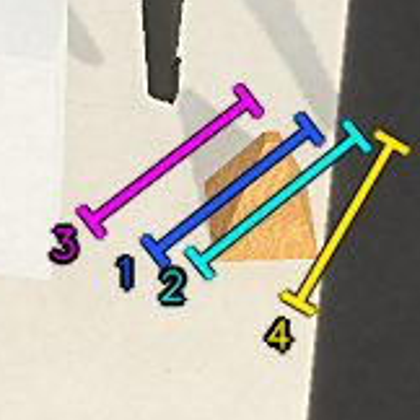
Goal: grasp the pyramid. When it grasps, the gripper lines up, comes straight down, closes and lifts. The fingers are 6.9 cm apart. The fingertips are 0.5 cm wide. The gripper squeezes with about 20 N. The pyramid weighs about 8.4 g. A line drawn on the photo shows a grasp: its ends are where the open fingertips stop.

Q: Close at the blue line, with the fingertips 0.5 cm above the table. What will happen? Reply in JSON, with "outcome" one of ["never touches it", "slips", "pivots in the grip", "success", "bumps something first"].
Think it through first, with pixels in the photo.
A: Open fingertips: (155, 251) and (309, 129)
Way in: clear.
The fingers overlap it by 2.0 cm from their tips.
They meet a corner or a slope.
That's too steep for friction to hold.
Answer: {"outcome": "slips"}
